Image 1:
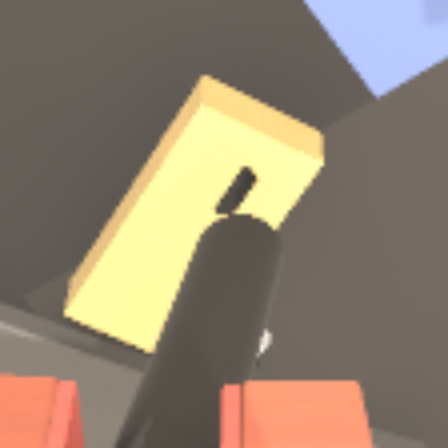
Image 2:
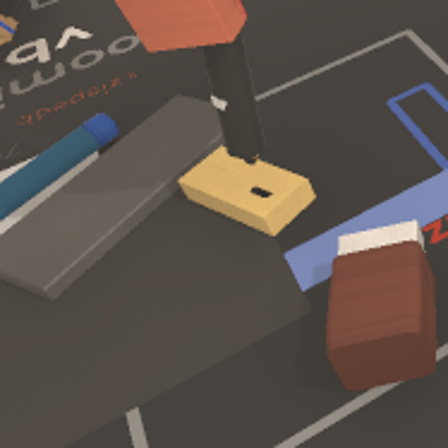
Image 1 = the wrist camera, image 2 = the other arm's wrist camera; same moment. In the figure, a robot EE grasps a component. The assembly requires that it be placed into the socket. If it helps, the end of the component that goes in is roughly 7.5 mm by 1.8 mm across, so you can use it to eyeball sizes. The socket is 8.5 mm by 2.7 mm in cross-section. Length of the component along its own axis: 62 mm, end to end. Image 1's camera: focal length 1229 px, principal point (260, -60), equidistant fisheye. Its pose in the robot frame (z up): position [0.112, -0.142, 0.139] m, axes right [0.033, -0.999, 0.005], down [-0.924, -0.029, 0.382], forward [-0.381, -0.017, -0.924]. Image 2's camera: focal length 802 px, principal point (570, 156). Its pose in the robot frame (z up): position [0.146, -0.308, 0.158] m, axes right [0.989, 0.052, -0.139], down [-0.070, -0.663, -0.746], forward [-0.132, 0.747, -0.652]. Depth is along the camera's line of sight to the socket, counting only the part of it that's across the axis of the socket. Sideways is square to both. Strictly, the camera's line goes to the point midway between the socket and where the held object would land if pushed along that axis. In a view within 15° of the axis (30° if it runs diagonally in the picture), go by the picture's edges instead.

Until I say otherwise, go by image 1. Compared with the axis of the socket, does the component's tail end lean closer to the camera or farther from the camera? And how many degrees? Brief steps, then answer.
Leading end at (245, 235)
30 mm back along its center line: (200, 369)
If it were straight, that would be at (243, 410)
The difference has a component of 35.4 px closer to the camera
At about 7.19 px/mm, that's 35.4 / 7.19 = 4.9 mm
Its tail end leans asin(4.9 / 30) = 9° that way, so its leading end points farther from the camera
=> 9° closer
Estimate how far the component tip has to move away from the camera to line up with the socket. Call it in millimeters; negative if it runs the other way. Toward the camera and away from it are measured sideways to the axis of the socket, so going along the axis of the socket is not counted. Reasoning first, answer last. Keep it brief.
Image 1: leading end at (245, 235), socket at (237, 192)
Image 2: leading end at (249, 163), socket at (260, 192)
Let g be the gap along the axis, d the offset away from image 1's camera, and s the offset to the right in image 1
s ≈ 1.1 mm
In image 1 it looks 5.2 mm out along the axis: 0.56 g + 0.83 d = 5.2
In image 2 it looks 8.7 mm out along the axis: 0.81 g + 0.34 d - 0.48 s = 8.7
Solving: g = 12.2 mm, d = -2.0 mm
=> 2.0
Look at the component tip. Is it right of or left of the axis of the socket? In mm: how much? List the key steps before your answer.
Leading end at (245, 235), socket at (237, 192)
Gap along the axis ≈ 12.3 mm
Pushed straight in, it lands at (245, 179)
Its miss has a component of 8.4 px right
Scale that way ≈ 7.84 px/mm
Offset = 8.4 / 7.84 = 1.1 mm
=> 1.1 mm right
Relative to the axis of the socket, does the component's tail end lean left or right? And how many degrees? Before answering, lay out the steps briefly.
Leading end at (245, 235)
30 mm back along its center line: (200, 369)
If it were straight, that would be at (243, 410)
The difference has a component of 43.2 px left
At about 10.24 px/mm, that's 43.2 / 10.24 = 4.2 mm
Its tail end leans asin(4.2 / 30) = 8° that way, so its leading end points right
=> 8° left
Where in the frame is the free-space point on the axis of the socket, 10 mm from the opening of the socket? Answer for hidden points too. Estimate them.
(236, 238)
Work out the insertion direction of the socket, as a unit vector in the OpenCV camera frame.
[-0.01, -0.38, 0.92]
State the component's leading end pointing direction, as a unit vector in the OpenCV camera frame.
[0.13, -0.22, 0.97]
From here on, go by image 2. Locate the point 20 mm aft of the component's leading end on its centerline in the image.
(235, 101)
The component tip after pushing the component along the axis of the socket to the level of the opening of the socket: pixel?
(266, 194)
